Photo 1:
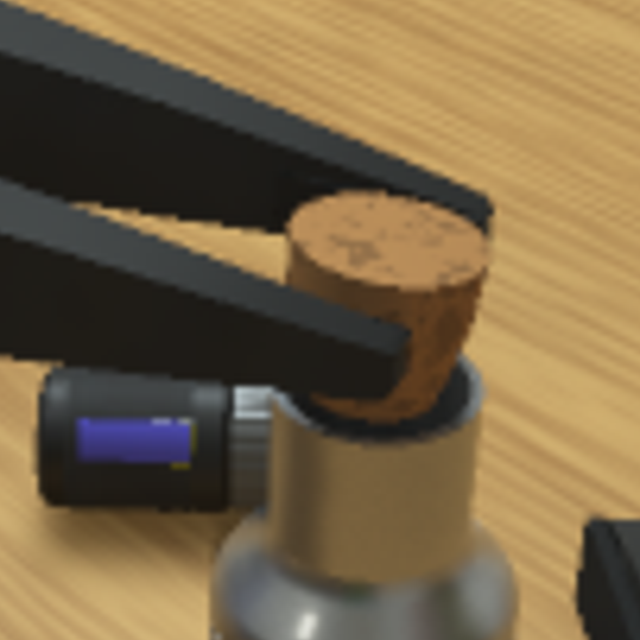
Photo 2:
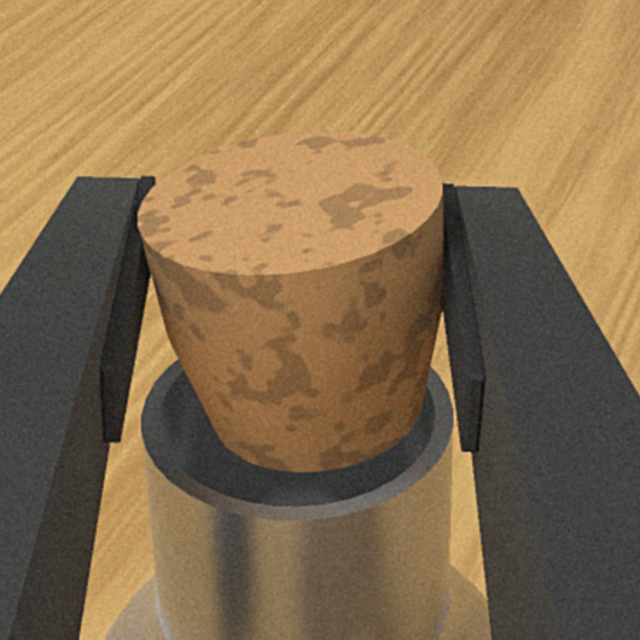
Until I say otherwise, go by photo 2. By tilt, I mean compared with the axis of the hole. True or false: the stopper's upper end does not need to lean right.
false
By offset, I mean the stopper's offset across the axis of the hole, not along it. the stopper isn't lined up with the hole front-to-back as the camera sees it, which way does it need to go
back, away from the camera
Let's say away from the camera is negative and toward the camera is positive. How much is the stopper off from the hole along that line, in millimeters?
+1 mm
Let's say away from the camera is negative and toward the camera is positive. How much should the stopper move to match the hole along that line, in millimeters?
-1 mm
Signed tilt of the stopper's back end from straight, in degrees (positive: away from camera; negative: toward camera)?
+4°
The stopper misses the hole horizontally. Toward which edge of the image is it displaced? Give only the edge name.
right
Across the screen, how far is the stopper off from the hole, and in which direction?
2 mm to the right
